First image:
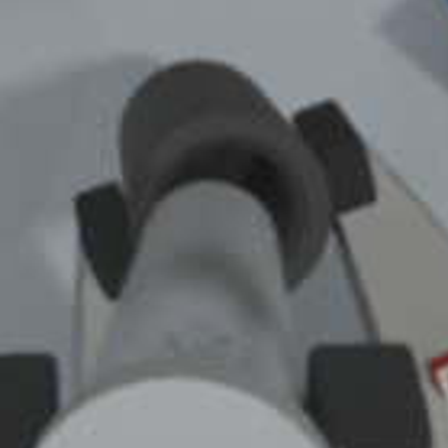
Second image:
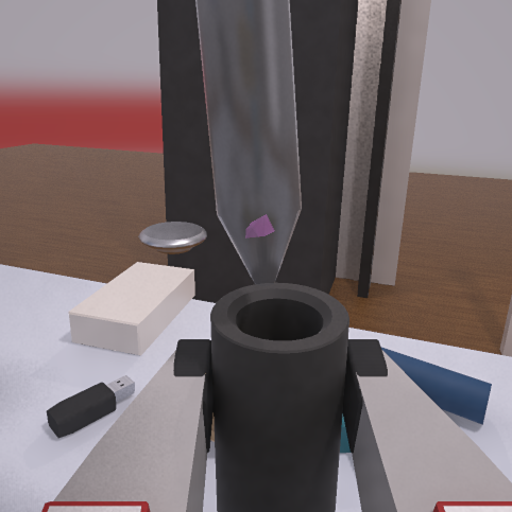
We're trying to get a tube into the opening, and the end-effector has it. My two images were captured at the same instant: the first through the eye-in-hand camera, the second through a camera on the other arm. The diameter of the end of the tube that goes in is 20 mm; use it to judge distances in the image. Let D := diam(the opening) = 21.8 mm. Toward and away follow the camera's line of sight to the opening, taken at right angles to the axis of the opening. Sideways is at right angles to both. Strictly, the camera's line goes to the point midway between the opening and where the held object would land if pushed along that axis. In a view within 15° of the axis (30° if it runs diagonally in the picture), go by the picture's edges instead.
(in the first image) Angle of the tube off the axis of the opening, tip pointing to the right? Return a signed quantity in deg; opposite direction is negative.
4
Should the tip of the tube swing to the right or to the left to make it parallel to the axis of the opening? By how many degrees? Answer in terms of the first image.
4° left
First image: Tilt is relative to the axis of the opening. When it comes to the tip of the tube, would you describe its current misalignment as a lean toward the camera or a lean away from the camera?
Away
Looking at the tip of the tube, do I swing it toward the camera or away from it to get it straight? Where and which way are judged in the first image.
Toward
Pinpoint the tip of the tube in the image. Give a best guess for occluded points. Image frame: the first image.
(212, 227)
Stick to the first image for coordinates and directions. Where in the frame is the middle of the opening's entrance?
(230, 213)
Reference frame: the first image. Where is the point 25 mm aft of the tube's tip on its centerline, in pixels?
(208, 261)
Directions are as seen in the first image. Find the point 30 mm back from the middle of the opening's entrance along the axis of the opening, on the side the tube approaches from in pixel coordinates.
(252, 264)
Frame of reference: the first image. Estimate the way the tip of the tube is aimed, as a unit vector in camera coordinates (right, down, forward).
[0.08, 0.00, 1.00]
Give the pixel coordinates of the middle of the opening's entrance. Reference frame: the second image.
(279, 311)
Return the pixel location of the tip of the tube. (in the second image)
(264, 282)
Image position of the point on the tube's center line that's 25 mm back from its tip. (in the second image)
(256, 180)
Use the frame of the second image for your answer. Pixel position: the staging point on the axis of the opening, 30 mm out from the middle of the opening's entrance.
(281, 193)
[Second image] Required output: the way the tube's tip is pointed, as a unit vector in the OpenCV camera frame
[0.08, 0.98, 0.20]
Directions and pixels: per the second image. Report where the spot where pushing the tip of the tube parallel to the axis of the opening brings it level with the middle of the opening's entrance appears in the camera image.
(264, 310)
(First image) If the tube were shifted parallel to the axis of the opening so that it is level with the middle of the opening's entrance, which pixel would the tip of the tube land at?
(207, 216)
